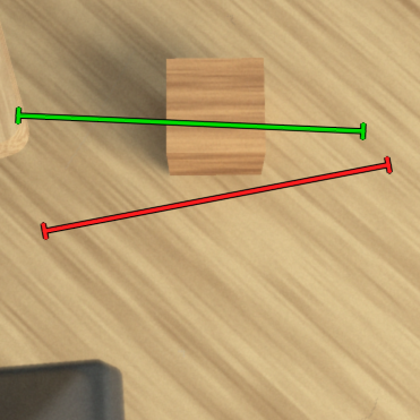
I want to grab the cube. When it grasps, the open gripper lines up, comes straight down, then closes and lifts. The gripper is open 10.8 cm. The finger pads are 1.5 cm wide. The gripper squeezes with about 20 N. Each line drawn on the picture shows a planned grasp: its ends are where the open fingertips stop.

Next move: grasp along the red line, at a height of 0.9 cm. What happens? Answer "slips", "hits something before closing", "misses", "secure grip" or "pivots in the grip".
slips
